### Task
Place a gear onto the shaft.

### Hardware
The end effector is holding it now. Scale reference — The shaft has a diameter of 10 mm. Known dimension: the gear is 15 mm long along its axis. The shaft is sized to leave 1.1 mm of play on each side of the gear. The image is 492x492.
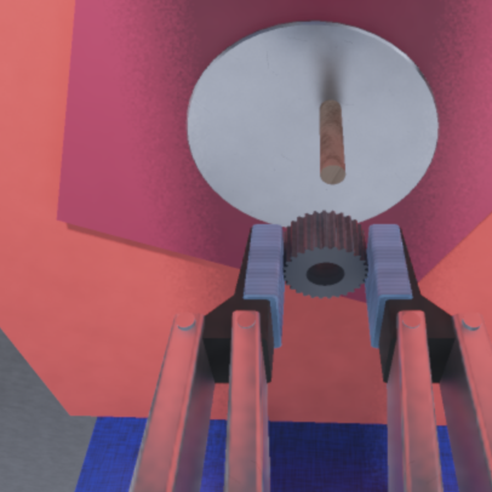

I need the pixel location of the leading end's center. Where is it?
(323, 238)
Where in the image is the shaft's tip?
(332, 175)
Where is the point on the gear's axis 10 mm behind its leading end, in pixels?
(324, 262)
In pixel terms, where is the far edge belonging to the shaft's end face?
(333, 184)
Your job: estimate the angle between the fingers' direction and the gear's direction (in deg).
5
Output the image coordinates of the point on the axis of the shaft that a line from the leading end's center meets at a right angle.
(335, 244)
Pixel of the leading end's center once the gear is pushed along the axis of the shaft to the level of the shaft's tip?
(322, 169)
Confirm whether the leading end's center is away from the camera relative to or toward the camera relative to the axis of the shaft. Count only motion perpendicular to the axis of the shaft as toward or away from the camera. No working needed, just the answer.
toward
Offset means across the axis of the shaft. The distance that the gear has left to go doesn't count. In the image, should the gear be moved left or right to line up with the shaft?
Right
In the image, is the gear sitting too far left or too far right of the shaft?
Left
